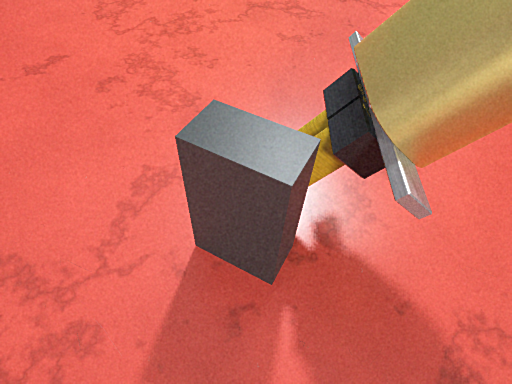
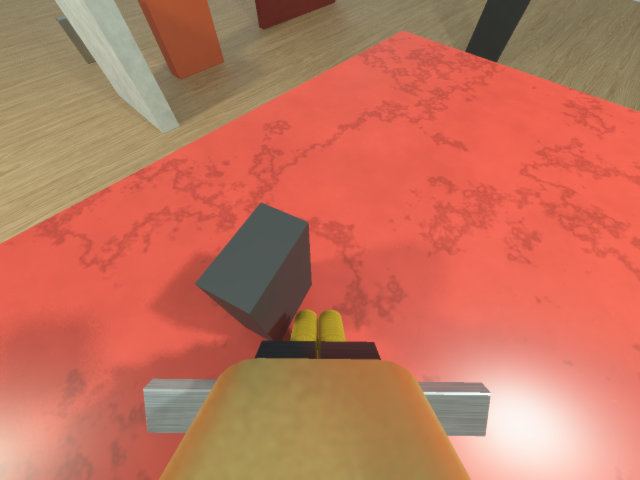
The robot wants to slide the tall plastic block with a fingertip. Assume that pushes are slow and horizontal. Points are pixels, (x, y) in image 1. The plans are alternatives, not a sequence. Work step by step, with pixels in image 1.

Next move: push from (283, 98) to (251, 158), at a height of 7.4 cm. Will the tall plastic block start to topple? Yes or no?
Center of mass: (246, 202)
The push is 7.4 cm up, and the edge of the base is 1.5 cm past the center of mass.
Tipping takes table friction over about 0.2, and most tables have more.
Answer: Yes

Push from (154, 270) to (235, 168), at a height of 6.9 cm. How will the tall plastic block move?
Center of mass: (246, 202)
The push is 6.9 cm up, and the edge of the base is 1.5 cm past the center of mass.
Tipping takes table friction over about 0.2, and most tables have more.
Answer: It starts to tip over.

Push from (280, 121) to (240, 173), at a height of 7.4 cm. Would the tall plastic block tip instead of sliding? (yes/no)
Center of mass: (246, 202)
The push is 7.4 cm up, and the edge of the base is 1.5 cm past the center of mass.
Tipping takes table friction over about 0.2, and most tables have more.
Answer: yes

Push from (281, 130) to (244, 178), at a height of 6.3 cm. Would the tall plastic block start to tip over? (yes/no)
Center of mass: (246, 202)
The push is 6.3 cm up, and the edge of the base is 1.5 cm past the center of mass.
Tipping takes table friction over about 0.2, and most tables have more.
Answer: yes
